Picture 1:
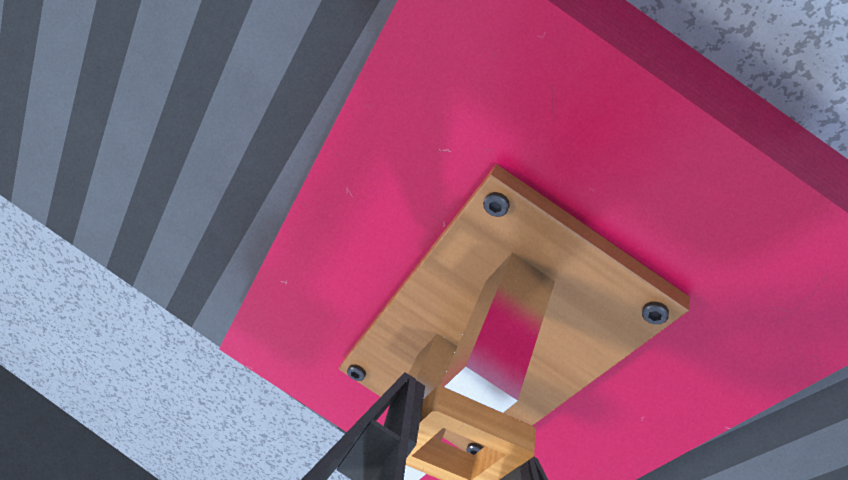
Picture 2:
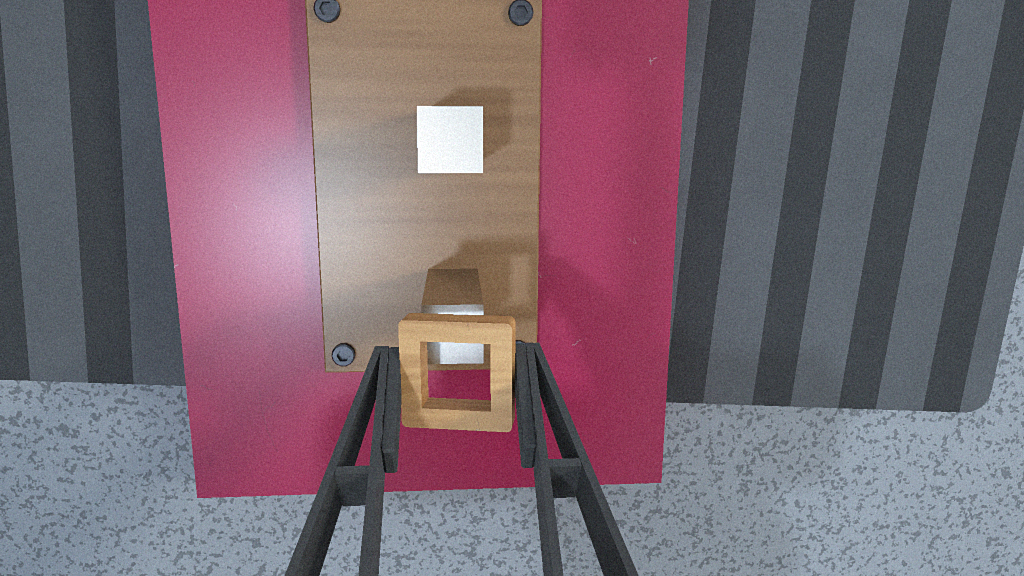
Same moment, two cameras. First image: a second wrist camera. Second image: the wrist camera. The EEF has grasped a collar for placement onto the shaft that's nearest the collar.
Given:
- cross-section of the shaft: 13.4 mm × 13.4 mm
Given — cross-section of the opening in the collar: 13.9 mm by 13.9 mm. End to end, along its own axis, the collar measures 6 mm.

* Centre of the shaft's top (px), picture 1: (476, 397)
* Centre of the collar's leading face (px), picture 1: (461, 429)
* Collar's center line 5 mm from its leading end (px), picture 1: (458, 451)
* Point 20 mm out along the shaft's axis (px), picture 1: (447, 473)
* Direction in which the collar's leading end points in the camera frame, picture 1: [0.17, -0.68, 0.71]
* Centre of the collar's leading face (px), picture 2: (461, 366)
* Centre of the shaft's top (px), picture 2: (452, 334)
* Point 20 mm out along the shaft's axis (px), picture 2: (452, 364)
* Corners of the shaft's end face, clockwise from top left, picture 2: (421, 305), (483, 304), (483, 363), (422, 364)
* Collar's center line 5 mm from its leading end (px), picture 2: (456, 375)
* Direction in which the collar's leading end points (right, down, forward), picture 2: [0.12, -0.22, 0.97]
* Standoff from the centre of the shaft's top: 12 mm
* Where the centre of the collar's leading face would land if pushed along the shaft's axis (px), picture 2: (460, 349)
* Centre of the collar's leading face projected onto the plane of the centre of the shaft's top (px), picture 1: (477, 386)

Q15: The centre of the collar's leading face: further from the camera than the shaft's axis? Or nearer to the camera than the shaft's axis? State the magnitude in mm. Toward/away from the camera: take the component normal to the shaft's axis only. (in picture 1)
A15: Nearer, 4 mm

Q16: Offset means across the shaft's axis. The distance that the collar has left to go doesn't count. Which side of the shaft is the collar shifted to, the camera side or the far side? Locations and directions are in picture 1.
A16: The camera side, 4 mm.

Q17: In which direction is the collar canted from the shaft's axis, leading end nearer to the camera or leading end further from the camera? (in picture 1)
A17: Nearer

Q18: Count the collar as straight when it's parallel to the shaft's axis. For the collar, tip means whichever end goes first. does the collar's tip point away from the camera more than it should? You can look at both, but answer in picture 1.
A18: no

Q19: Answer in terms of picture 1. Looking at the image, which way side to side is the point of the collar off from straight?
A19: Left

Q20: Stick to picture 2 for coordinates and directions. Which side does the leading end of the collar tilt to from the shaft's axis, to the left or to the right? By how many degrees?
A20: Right, 11°

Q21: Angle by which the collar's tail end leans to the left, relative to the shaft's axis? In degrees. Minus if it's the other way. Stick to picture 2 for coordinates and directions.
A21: 11
